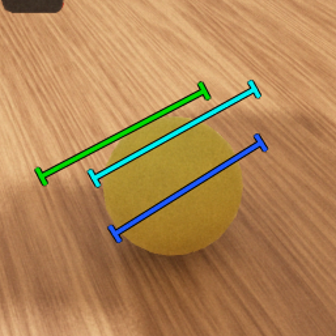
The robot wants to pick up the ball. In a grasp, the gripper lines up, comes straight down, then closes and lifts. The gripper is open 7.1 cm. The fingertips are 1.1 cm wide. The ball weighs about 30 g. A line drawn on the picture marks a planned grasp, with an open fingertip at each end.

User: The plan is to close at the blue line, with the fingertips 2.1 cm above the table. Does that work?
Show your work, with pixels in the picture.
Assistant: Open fingertips: (114, 233) and (260, 142)
Way in: clear.
The fingers overlap it by 2.5 cm from their tips.
Width at the pads: 4.5 cm
Once gripped, the pads press on it head-on.
Weight: about 30 g
Center of mass: (171, 186), 0.3 cm horizontally from the middle of where it's gripped
The pads can hold that.
Answer: Yes.
